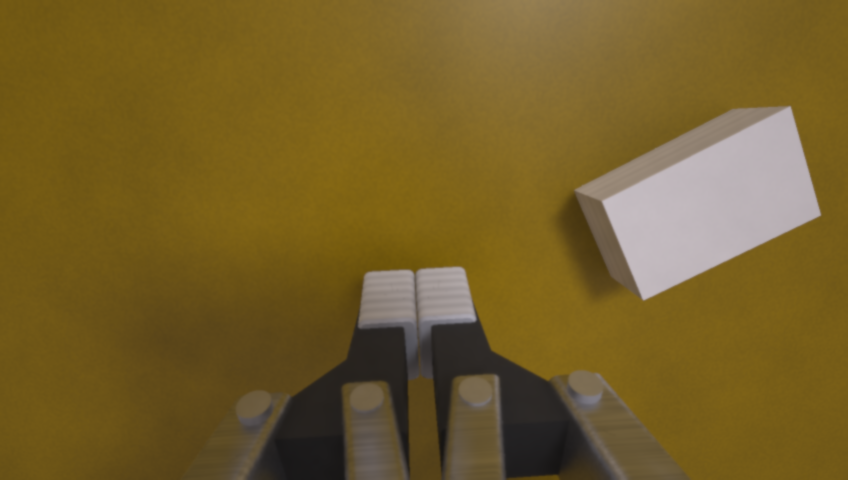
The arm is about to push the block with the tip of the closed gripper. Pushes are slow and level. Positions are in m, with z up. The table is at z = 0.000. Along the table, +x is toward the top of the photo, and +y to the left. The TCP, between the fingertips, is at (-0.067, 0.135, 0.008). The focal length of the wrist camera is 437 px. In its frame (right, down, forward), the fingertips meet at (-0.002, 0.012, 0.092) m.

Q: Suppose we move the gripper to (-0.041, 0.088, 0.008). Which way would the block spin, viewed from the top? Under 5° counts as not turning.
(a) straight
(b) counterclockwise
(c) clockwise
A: c
